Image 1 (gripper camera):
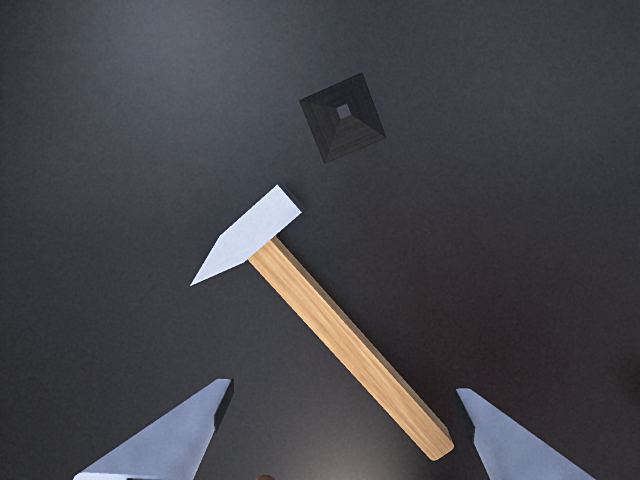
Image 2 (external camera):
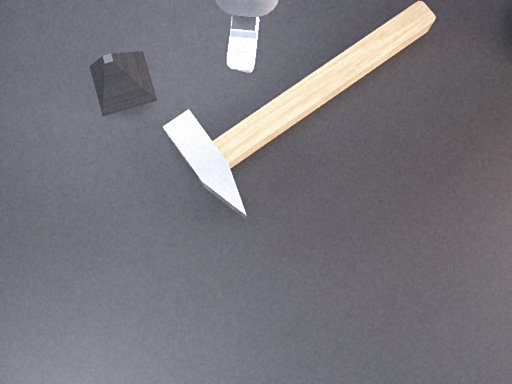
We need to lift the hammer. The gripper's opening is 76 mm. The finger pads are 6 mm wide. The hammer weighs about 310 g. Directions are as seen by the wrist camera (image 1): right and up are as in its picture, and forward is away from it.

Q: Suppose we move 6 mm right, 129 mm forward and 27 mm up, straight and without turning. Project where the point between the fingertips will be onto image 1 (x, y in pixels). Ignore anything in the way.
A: (340, 277)

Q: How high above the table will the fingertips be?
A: 6 mm

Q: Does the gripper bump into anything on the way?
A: Yes.

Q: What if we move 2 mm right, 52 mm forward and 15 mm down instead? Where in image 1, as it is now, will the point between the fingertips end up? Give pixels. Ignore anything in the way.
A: (339, 378)

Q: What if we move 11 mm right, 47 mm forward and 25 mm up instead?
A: (358, 298)

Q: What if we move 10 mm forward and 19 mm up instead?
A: (340, 327)
